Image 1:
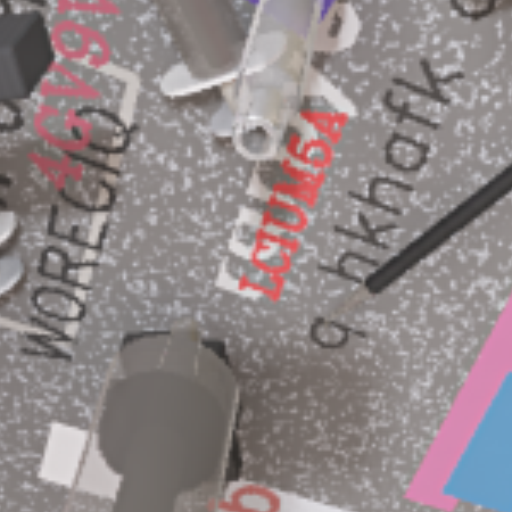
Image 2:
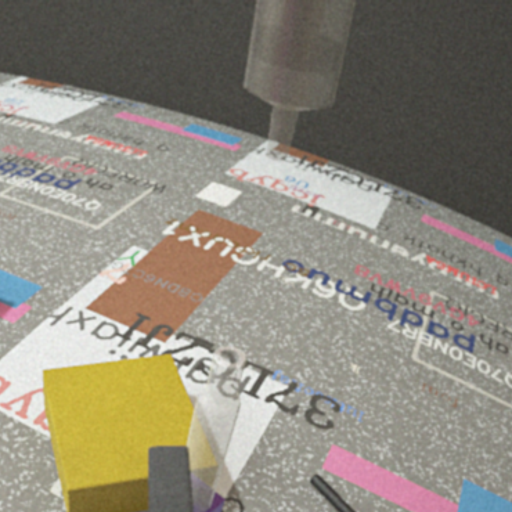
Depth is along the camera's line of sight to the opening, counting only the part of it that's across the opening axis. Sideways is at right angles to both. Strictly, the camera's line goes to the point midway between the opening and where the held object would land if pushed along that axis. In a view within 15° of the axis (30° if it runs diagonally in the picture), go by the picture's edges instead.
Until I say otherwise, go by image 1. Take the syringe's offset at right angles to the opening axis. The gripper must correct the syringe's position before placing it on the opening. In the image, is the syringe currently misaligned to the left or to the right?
To the left
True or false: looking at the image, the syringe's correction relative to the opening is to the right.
True
